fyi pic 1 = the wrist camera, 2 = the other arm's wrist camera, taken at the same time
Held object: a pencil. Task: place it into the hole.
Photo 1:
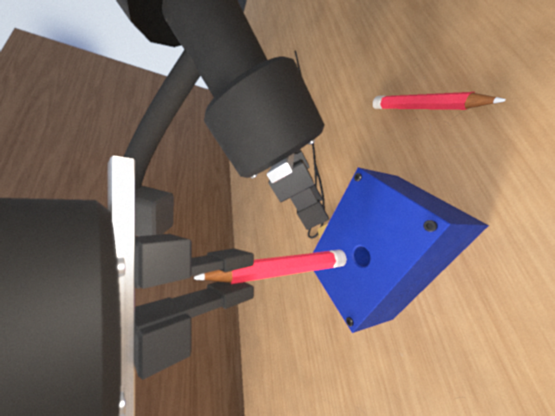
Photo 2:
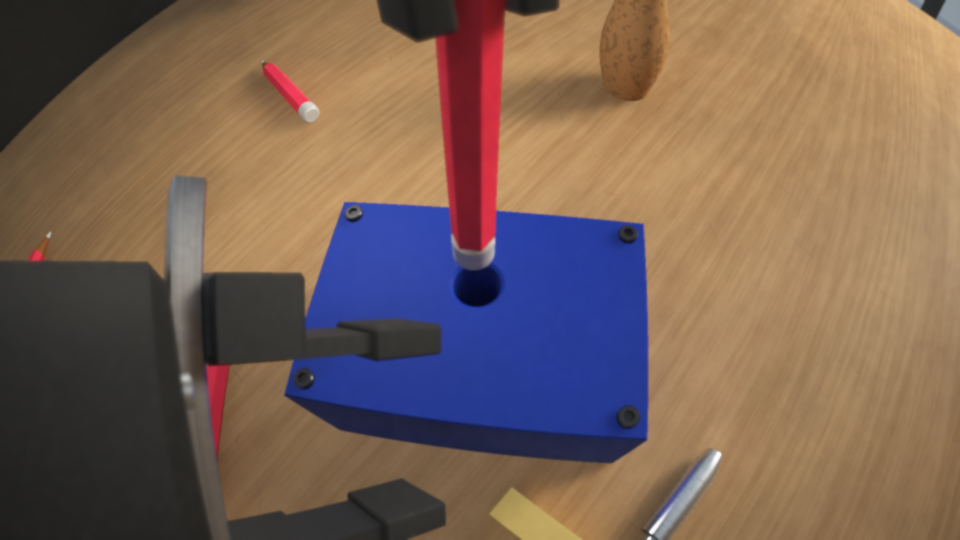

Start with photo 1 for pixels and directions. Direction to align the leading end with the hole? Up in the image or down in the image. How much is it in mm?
Down, 0.3 mm
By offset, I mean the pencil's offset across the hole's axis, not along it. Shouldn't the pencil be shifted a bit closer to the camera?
Yes
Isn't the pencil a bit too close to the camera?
No
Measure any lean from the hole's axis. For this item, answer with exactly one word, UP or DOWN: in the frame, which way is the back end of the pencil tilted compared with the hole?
DOWN
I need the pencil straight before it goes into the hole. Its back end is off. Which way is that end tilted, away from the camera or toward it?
Away from the camera.
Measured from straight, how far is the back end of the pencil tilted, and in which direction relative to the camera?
3°, away from the camera
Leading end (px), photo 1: (341, 257)
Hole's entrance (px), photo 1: (360, 256)
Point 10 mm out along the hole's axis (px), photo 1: (350, 257)
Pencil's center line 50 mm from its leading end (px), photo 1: (270, 267)
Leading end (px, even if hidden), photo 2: (473, 254)
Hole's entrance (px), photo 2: (477, 283)
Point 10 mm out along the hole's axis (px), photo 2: (474, 265)
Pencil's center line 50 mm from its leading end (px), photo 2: (469, 94)
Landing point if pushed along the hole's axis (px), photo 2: (478, 286)
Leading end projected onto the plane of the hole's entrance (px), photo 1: (359, 256)
